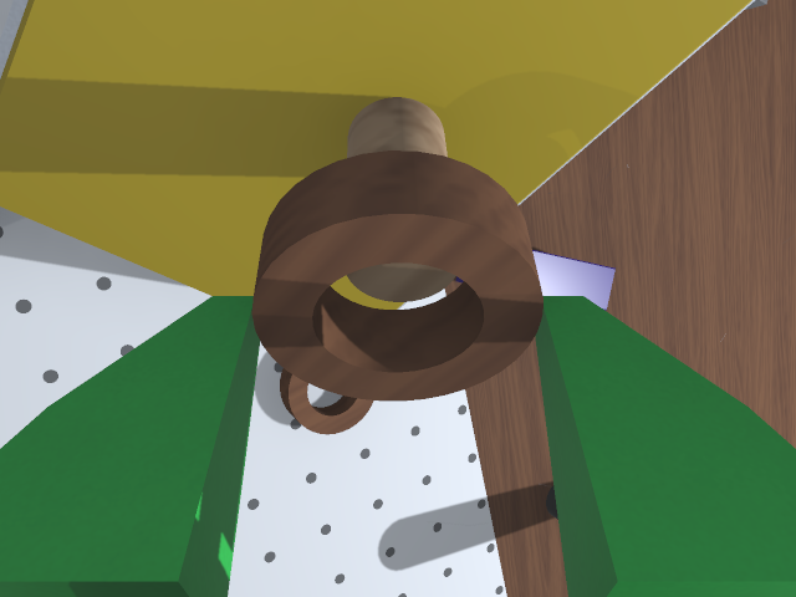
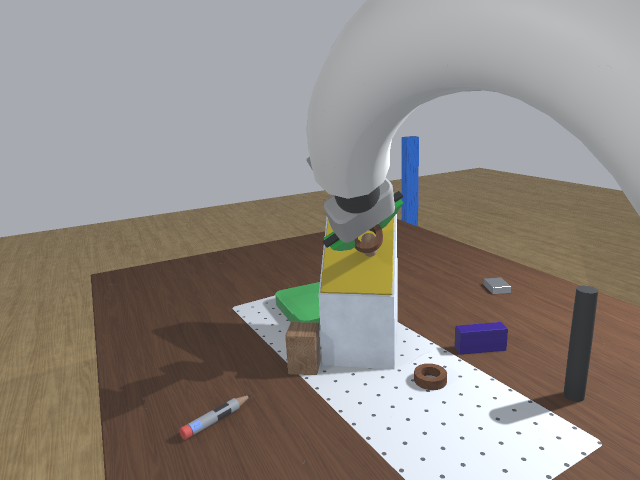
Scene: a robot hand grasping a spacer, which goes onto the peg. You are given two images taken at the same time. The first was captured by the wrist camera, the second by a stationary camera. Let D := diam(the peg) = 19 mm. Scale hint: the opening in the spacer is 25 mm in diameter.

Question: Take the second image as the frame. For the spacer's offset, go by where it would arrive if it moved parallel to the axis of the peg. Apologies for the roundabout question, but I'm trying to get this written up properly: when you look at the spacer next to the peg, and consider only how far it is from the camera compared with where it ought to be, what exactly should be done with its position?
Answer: Move it closer to the camera
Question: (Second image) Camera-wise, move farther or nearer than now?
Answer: Nearer
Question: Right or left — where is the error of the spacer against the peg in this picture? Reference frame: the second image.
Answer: Left
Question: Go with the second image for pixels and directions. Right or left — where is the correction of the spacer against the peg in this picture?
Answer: Right
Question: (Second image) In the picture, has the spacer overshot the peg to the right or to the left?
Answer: It has overshot to the left.
